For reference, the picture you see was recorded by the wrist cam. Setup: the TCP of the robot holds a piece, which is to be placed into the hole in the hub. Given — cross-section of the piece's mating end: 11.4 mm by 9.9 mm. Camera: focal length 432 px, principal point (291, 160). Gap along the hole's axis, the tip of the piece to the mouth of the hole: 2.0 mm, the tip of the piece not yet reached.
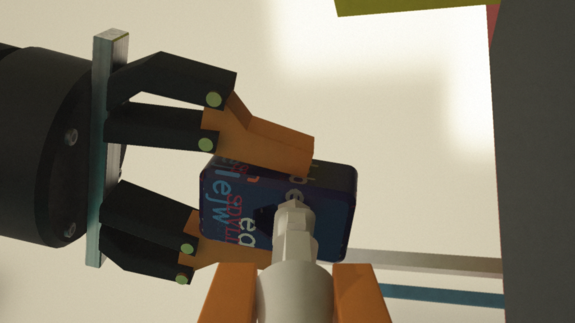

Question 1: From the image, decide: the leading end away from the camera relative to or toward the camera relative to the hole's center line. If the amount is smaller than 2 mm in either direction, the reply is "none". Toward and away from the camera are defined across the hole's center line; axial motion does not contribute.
toward
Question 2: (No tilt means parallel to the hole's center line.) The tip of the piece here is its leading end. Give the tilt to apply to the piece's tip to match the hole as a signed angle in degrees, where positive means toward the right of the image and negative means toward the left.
+9°
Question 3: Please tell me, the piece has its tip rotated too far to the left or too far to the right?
Too far to the left.
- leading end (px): (293, 212)
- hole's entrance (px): (271, 222)
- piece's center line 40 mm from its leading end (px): (294, 309)
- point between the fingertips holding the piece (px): (294, 283)
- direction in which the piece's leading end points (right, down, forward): [-0.01, -0.45, 0.89]
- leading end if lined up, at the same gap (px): (270, 225)
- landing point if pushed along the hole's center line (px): (294, 209)
